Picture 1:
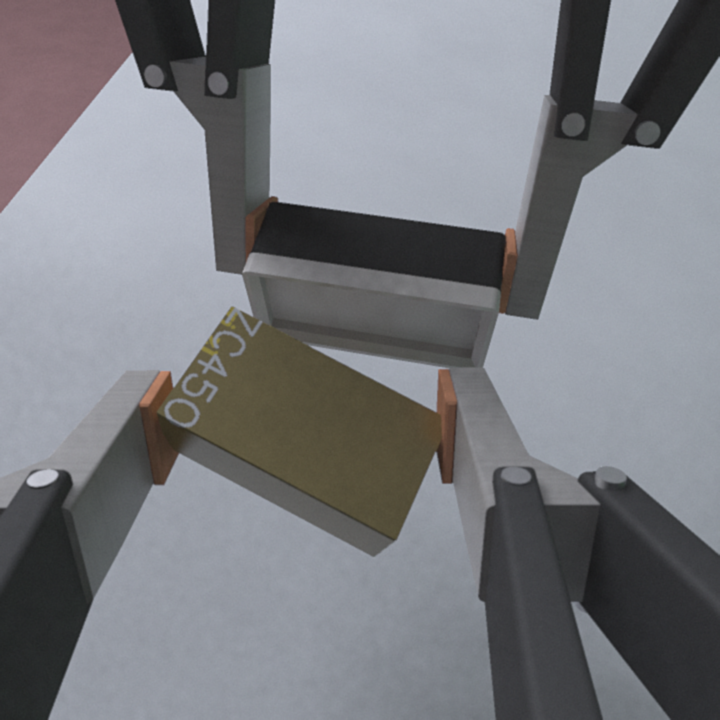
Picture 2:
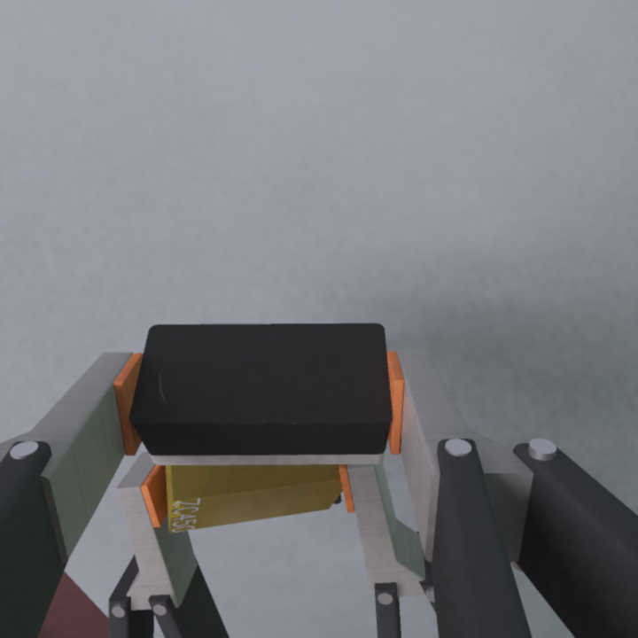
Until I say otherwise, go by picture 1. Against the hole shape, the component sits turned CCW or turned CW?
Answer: CW
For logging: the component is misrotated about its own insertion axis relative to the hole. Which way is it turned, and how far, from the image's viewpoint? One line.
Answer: clockwise 12 degrees
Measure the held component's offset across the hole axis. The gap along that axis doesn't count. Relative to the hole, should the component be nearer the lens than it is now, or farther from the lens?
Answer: Farther
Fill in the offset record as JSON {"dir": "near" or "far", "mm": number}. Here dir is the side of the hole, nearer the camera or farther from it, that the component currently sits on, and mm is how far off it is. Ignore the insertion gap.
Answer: {"dir": "near", "mm": 3}
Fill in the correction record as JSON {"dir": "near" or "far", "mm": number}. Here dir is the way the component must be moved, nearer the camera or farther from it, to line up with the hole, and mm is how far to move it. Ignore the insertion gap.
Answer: {"dir": "far", "mm": 3}
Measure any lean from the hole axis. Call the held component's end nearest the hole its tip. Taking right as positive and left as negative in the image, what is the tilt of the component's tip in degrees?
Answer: 14°
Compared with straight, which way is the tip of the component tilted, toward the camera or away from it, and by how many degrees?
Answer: Toward the camera, 3°
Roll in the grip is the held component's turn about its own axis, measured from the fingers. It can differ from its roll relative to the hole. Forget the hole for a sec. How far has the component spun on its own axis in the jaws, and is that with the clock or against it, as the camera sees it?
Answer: 12 degrees with the clock
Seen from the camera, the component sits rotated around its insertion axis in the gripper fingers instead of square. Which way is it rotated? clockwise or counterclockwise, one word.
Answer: clockwise
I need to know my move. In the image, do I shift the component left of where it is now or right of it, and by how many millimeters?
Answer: Right of it, 5 mm
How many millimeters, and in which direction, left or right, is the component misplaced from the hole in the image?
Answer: 5 mm, left
